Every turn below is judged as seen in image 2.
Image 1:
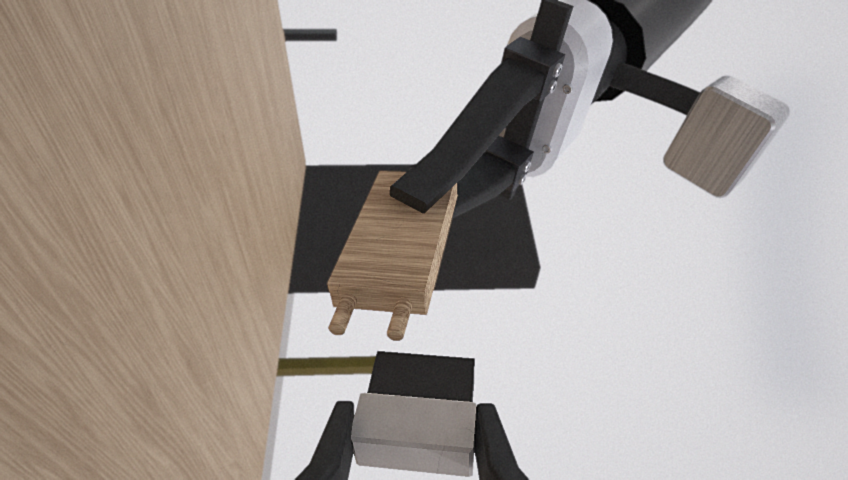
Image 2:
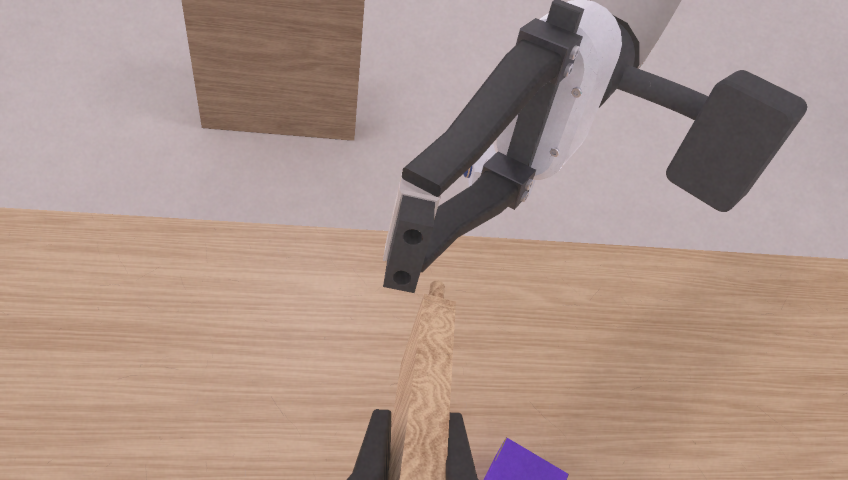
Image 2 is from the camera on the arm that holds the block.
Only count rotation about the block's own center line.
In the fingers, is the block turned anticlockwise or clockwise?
Clockwise
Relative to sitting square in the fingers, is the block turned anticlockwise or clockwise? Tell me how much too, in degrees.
Clockwise, 13°
